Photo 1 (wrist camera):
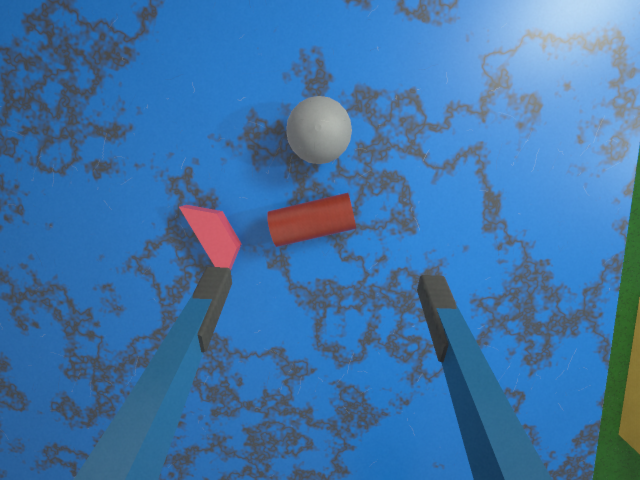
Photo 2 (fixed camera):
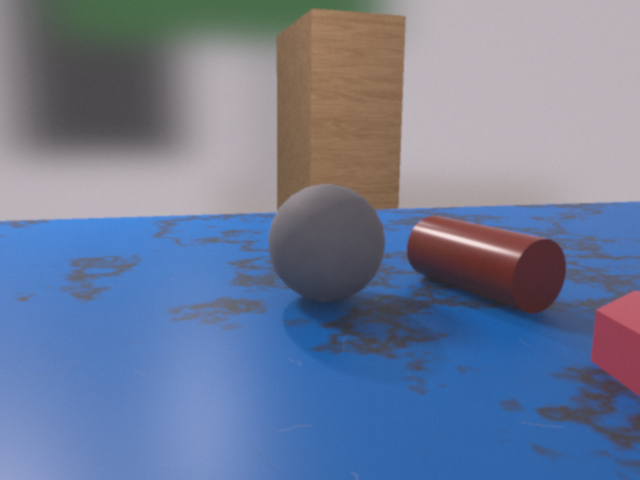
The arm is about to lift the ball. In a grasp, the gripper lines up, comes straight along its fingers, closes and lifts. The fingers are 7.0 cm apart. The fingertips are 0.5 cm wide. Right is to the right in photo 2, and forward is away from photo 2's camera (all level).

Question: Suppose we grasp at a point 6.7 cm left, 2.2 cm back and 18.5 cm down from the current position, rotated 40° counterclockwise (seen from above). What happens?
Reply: It's held firmly, and lifts cleanly.
